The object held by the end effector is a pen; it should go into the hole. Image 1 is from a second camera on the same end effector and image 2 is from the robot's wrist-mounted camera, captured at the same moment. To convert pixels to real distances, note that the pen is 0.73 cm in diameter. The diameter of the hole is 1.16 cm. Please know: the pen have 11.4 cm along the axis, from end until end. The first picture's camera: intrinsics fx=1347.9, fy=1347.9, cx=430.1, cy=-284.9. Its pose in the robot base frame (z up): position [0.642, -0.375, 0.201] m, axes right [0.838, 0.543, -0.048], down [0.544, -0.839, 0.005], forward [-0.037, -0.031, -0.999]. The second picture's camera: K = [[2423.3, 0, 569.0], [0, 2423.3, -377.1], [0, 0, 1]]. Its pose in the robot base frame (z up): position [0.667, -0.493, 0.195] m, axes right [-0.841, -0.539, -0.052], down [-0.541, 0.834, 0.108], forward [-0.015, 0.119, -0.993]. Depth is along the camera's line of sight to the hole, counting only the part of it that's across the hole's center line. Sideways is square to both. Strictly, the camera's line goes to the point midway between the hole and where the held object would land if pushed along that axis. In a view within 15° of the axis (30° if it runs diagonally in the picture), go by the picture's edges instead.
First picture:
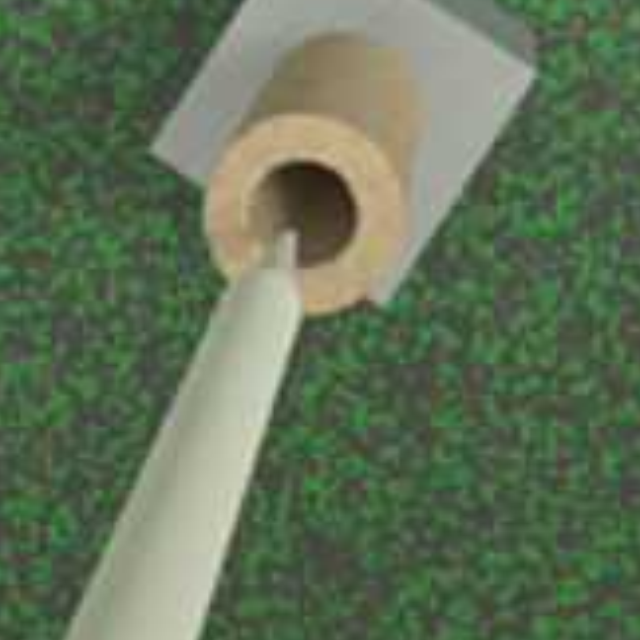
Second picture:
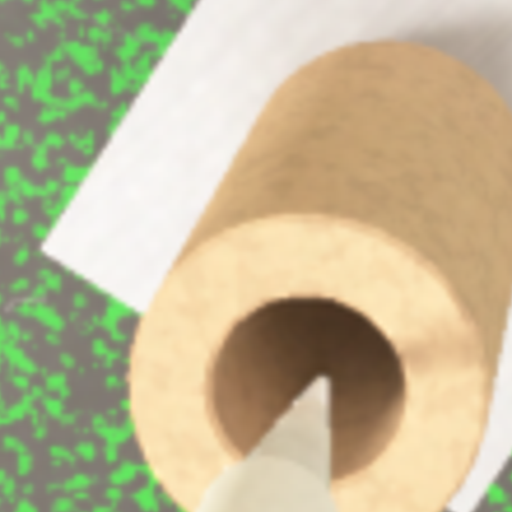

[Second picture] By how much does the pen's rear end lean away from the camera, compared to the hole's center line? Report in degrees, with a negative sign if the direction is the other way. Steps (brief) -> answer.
If it were straight, the pen would be seen about 25° from end-on
It's seen about 25° from end-on
Its rear end leans 25 - 25 = 0°
Final answer: 0

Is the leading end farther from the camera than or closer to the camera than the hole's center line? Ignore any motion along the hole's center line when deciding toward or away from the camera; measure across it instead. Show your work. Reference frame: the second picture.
The second picture: leading end at [321, 383], hole at [307, 392]
The first picture: leading end at [289, 233], hole at [302, 215]
Let g be the gap along the axis, d the offset away from the second picture's camera, and s the offset to the right in the second picture
s ≈ 0.6 mm
In the second picture it looks -0.7 mm out along the axis: 0.43 g + 0.9 d = -0.7
In the first picture it looks 2.1 mm out along the axis: 0.38 g - 0.93 d + 0.01 s = 2.1
Solving: g = 1.7 mm, d = -1.6 mm
Final answer: closer

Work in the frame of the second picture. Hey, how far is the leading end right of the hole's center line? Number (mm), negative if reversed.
0.6
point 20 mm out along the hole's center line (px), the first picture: [270, 298]
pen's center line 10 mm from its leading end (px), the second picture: [293, 461]
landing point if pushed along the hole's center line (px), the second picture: [325, 371]
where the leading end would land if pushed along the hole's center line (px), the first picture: [292, 227]
